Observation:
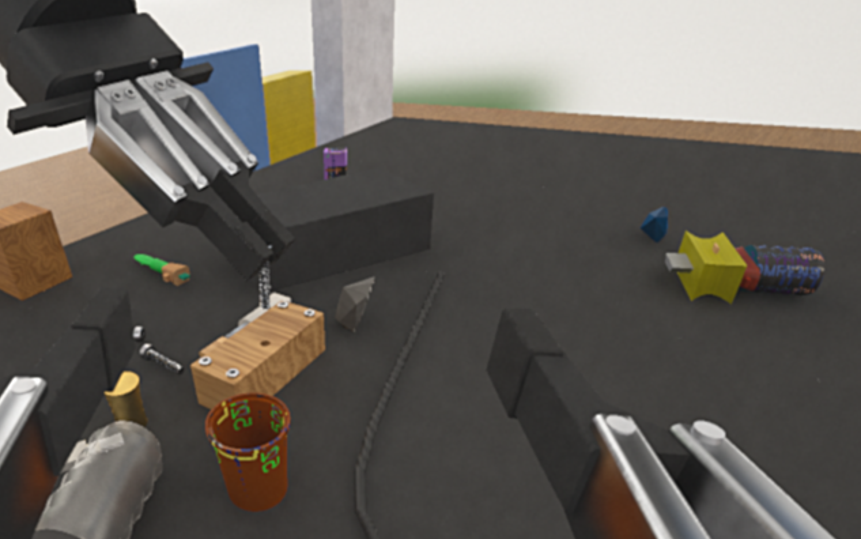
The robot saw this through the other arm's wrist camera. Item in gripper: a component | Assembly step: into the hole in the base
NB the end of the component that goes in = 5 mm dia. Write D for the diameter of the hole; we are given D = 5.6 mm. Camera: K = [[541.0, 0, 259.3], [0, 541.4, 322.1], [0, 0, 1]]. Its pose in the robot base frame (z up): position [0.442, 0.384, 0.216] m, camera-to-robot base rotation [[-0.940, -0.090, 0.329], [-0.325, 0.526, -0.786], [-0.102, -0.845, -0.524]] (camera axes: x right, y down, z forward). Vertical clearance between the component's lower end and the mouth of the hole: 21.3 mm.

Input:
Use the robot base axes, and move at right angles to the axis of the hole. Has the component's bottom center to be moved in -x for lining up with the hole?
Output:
No
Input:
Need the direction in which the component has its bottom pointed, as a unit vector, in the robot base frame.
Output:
[0.03, 0.08, -1.00]
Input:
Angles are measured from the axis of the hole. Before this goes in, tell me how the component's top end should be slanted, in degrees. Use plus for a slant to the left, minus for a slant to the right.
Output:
+3.4°
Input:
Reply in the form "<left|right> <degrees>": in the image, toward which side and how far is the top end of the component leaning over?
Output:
right 3.4
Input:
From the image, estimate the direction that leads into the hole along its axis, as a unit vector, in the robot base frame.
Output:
[0.00, 0.00, -1.00]
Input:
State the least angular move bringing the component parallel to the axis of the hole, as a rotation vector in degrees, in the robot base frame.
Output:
[-5, 2, 0]
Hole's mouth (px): (265, 343)
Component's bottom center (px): (265, 307)
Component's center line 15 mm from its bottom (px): (264, 280)
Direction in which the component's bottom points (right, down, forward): [0.05, 0.88, 0.47]
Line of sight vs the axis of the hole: 56.1 degrees
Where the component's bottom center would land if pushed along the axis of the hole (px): (269, 342)
